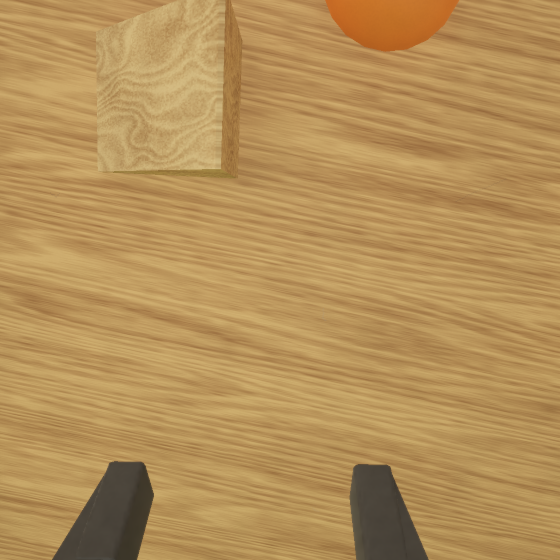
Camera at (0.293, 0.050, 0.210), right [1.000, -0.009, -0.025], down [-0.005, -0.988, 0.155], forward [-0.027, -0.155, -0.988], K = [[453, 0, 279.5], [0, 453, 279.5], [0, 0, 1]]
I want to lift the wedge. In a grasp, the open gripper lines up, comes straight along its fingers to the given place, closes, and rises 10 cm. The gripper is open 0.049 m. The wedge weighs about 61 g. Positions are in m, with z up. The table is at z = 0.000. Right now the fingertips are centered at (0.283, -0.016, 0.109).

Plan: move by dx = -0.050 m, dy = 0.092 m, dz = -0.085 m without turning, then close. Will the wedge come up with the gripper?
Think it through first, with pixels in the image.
Open fingertips: (79, 141) and (201, 141)
Their height above the table: 0.024 m
Way in: a finger hits the wedge at (211, 168).
Answer: No

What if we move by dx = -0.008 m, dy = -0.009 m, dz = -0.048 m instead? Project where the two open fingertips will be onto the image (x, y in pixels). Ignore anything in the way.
(172, 423) and (311, 424)

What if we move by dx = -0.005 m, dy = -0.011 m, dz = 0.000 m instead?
(134, 520) and (331, 523)

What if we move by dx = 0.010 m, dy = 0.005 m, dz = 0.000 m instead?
(191, 461) and (394, 463)

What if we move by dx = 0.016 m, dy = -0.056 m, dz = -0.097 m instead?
(254, 467) and (357, 468)

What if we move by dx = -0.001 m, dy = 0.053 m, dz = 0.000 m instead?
(133, 265) and (350, 265)

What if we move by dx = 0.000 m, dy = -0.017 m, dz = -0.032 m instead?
(183, 470) and (337, 472)

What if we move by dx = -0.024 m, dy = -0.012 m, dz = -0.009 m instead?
(76, 499) and (256, 502)
